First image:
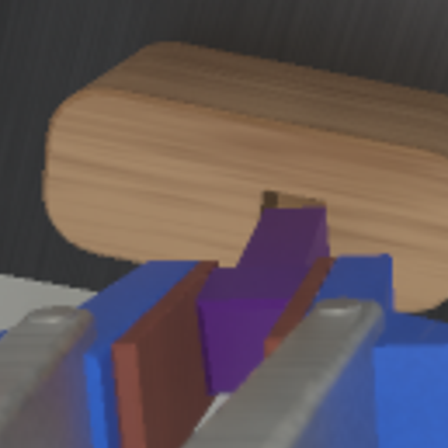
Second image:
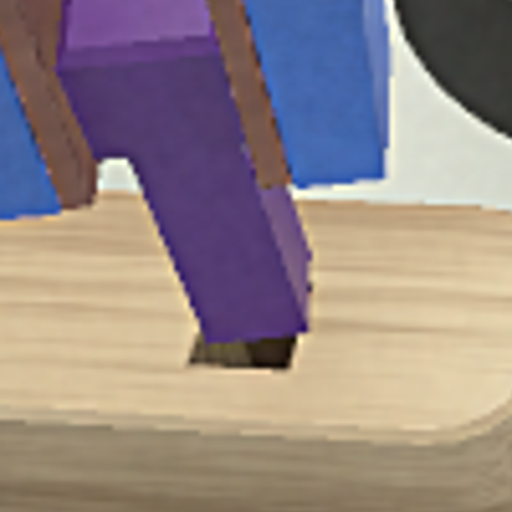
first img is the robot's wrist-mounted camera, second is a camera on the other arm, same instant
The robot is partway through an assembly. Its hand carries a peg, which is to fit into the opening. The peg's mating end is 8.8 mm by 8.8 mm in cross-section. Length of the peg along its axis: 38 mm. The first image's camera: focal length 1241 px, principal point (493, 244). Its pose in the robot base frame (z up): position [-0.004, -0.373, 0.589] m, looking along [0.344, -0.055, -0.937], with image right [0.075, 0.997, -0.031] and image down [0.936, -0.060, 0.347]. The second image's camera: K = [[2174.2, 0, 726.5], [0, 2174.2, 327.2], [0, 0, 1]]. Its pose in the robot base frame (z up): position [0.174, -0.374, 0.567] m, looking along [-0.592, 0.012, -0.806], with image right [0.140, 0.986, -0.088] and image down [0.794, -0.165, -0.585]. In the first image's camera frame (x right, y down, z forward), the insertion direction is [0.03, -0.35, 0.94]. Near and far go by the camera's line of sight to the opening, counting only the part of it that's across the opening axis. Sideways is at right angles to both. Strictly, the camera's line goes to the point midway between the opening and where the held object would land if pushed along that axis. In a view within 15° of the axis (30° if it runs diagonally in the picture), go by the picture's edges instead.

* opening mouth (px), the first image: (289, 225)
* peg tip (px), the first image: (297, 236)
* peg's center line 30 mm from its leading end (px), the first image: (263, 322)
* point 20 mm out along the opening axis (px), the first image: (261, 275)
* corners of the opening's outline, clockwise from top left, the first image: (262, 190), (324, 202), (315, 259), (255, 247)
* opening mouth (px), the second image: (249, 323)
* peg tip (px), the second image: (259, 297)
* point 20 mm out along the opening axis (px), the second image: (184, 178)
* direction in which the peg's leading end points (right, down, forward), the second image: [0.05, 0.58, 0.81]
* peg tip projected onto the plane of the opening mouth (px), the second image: (271, 324)
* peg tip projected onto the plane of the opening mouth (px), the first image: (302, 227)

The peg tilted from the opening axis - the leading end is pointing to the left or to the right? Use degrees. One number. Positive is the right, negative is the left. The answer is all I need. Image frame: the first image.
-2.2

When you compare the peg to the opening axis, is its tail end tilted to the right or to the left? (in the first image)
right

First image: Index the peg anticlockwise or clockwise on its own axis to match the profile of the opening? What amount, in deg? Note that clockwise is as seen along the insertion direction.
clockwise, 12.6°

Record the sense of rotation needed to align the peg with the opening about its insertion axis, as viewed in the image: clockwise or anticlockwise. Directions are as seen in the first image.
clockwise

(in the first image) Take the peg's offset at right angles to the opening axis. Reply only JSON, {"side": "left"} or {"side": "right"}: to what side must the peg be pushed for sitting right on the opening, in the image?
{"side": "left"}

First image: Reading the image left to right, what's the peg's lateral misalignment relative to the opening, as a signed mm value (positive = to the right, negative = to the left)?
+2 mm

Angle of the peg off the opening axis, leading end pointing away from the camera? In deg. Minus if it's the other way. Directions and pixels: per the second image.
1.5
